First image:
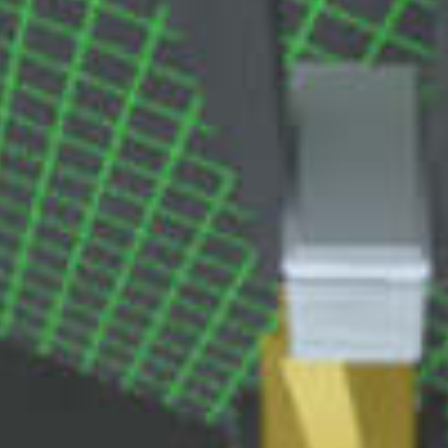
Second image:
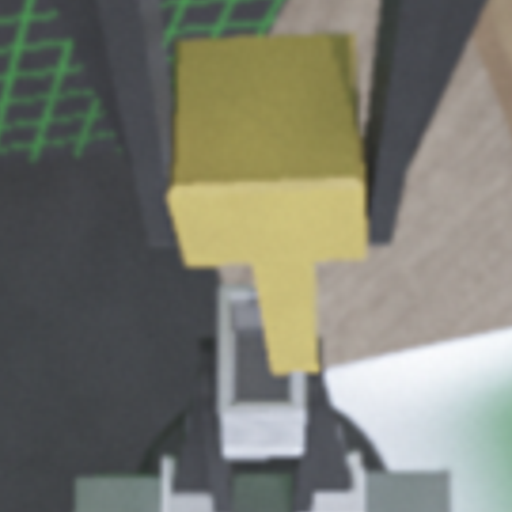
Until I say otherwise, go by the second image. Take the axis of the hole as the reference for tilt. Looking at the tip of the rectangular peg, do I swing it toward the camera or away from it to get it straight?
Away
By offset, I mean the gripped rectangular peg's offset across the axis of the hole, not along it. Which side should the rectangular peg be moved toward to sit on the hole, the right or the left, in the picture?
left
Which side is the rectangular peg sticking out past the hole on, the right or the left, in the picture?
right
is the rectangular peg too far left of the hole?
no
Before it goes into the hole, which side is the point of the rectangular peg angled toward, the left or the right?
It's angled toward the right.
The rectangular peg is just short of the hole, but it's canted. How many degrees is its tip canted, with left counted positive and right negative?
-4°
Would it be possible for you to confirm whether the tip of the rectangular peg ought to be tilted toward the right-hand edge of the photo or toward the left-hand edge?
It ought to be tilted toward the left-hand edge.
